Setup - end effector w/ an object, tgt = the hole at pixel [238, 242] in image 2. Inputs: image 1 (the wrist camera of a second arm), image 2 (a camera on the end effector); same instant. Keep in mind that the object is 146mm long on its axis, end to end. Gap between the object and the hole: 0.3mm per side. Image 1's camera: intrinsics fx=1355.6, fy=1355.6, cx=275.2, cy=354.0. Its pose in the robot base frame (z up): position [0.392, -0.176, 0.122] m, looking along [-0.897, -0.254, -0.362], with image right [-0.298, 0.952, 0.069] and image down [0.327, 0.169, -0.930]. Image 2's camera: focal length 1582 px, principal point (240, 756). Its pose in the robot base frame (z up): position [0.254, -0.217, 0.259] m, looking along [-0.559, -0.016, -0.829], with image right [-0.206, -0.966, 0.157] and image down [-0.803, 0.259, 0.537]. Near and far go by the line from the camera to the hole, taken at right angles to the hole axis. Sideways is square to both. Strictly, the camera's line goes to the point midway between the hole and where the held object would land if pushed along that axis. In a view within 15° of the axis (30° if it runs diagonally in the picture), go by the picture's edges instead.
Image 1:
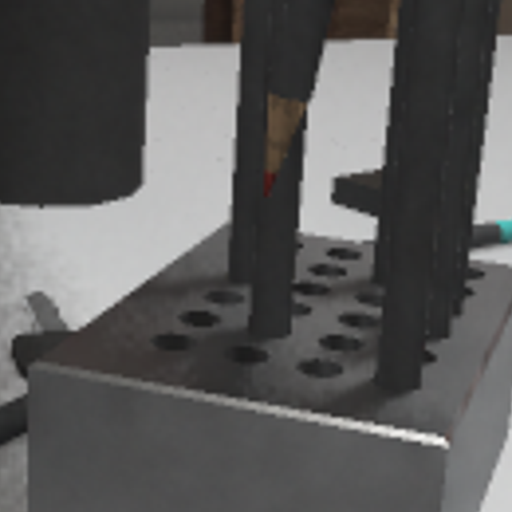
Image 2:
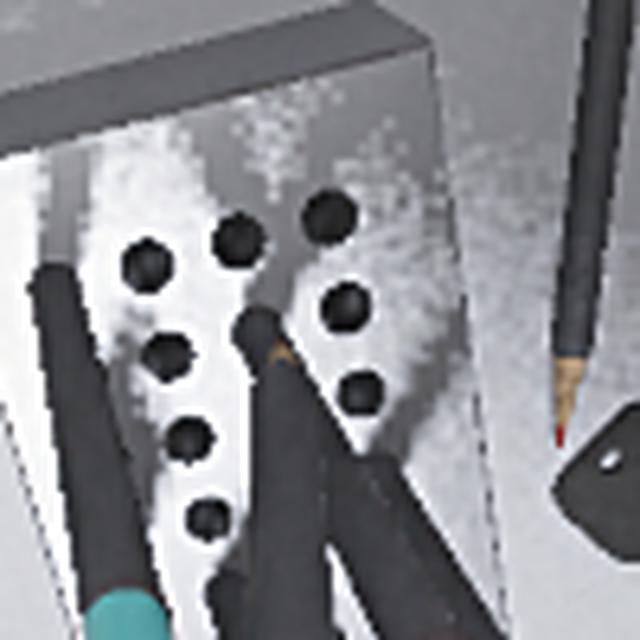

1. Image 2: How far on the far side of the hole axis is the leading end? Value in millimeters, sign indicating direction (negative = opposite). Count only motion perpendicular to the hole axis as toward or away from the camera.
5

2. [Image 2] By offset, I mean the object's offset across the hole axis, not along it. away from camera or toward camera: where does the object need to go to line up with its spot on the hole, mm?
toward camera, 5 mm

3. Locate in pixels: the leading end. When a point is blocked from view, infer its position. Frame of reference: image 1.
(265, 195)

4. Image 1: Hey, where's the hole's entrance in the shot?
(245, 355)

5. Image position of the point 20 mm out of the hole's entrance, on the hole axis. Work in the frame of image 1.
(253, 241)

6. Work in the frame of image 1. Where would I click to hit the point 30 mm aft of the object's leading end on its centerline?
(306, 16)

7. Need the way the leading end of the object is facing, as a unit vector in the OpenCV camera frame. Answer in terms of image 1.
[-0.21, 0.88, 0.42]

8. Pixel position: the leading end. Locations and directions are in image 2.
(280, 340)

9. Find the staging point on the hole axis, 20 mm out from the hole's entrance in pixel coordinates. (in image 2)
(263, 284)

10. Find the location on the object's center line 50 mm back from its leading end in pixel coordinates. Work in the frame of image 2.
(288, 507)

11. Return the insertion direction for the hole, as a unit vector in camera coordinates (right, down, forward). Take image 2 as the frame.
[-0.16, -0.54, 0.83]

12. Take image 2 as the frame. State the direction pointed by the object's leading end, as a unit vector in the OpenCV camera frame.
[0.01, -0.55, 0.83]

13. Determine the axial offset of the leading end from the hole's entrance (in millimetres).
26 mm

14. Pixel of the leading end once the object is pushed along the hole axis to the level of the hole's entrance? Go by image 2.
(246, 280)

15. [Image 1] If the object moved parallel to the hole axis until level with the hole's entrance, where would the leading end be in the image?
(255, 344)

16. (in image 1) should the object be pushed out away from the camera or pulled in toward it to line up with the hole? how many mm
pulled in toward the camera, 5 mm

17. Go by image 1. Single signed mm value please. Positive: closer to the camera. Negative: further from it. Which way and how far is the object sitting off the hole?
-5
